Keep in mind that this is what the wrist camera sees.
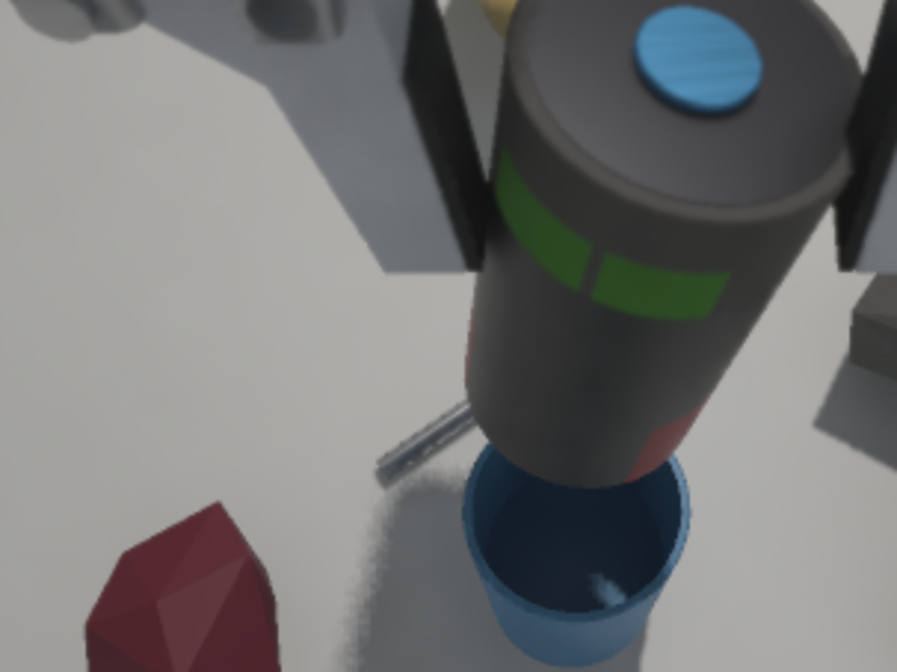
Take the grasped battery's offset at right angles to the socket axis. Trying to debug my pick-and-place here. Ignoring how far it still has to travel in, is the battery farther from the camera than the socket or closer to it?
Farther
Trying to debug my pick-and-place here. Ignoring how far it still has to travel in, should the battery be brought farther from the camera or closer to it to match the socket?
Closer
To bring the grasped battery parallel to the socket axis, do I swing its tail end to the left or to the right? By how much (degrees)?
7.8° left
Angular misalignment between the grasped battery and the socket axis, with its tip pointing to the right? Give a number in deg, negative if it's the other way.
-7.8
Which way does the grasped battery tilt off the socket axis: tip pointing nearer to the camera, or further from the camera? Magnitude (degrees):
5.7° nearer
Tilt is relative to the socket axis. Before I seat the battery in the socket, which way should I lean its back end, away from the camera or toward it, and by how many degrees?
Toward the camera, by 5.7 degrees.
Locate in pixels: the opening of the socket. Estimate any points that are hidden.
(577, 506)
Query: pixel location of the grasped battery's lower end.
(582, 379)
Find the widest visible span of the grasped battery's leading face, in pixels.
234
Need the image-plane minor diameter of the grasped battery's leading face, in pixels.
205
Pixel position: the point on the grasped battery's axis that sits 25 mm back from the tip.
(617, 284)
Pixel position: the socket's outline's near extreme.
(571, 612)
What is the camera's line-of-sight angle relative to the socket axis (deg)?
14.5
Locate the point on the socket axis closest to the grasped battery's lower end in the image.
(580, 459)
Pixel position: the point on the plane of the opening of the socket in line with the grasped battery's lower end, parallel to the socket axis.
(579, 436)
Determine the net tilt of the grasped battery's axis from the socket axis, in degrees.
9.7
